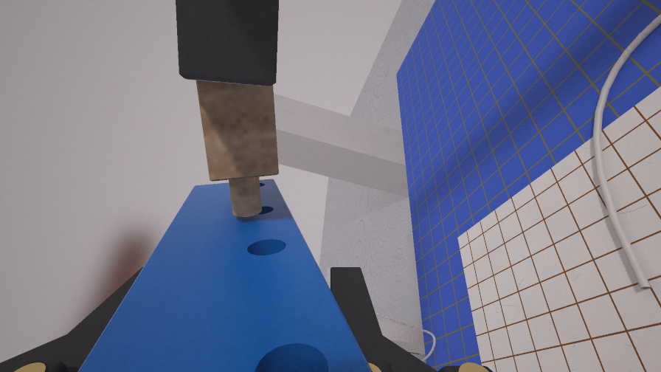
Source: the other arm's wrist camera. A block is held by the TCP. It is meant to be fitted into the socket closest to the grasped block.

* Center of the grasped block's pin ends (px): [243, 193]
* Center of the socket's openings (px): [256, 195]
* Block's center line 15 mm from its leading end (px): [238, 140]
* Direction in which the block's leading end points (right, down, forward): [0.01, 0.95, 0.31]
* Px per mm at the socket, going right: 3.4
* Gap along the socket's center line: 2.4 mm
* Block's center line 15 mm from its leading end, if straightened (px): [238, 139]
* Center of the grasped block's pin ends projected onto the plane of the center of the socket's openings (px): [244, 201]
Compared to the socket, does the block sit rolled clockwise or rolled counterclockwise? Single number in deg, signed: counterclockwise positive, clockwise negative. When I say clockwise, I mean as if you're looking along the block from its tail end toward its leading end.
2
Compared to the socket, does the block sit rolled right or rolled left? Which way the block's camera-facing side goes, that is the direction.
Right
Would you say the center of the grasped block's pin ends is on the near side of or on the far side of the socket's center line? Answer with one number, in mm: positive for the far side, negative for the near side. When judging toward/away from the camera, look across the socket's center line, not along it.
-5.5
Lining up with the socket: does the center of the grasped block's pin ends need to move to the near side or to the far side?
Far side
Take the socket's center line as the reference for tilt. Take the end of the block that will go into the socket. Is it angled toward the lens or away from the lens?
Away from the lens
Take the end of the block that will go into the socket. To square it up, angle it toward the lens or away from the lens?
Toward the lens
